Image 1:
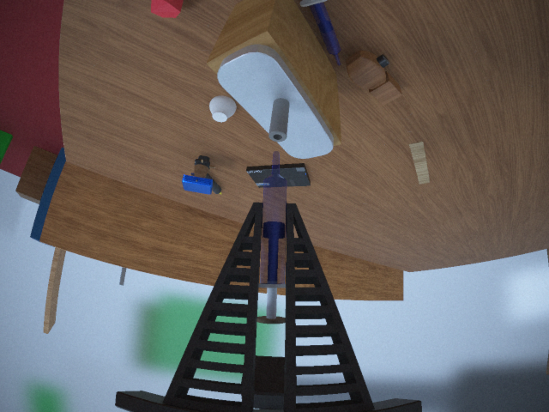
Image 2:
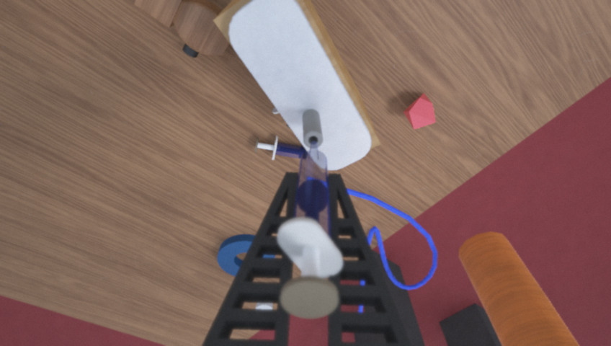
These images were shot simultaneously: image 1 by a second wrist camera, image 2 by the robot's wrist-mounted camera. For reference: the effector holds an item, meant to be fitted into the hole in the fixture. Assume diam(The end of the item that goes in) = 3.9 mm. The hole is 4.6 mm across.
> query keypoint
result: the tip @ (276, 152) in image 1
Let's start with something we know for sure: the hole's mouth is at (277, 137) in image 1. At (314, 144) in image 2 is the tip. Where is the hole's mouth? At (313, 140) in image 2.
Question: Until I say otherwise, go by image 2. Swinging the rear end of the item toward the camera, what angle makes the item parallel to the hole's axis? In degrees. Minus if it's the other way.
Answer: -5
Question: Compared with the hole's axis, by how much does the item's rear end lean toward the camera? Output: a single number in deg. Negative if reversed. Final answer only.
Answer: +5
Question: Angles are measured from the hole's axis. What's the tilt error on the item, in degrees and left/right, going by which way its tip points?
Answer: 3° right
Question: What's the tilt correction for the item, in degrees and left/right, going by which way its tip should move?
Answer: 3° left
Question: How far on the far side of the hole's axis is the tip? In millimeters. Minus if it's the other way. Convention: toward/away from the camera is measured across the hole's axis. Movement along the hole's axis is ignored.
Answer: -2.4
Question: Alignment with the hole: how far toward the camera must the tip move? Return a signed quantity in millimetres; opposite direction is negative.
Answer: -2.4
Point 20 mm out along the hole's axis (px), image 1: (273, 171)
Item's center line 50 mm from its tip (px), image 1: (273, 256)
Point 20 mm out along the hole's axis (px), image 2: (315, 165)
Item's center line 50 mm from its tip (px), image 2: (311, 219)
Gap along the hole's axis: 7.7 mm
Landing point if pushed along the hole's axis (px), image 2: (313, 135)
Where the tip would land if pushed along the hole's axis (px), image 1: (277, 139)
